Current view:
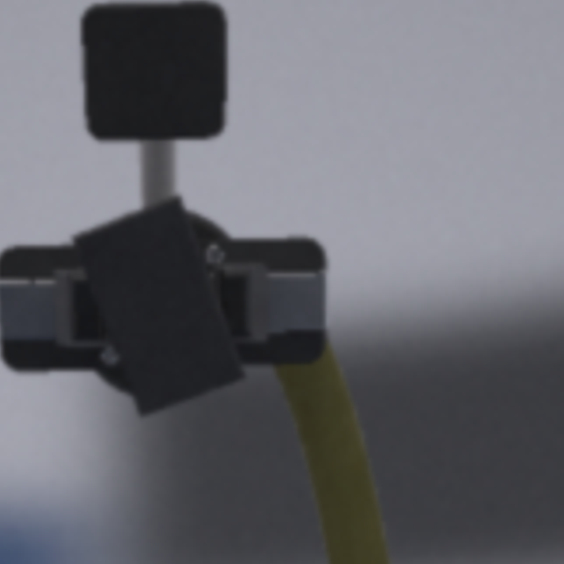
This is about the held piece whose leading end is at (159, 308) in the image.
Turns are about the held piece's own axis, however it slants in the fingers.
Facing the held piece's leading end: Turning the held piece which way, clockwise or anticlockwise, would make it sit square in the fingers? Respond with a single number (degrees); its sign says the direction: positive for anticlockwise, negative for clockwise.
-19
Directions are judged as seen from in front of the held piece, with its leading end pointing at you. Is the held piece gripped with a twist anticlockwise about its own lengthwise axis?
yes
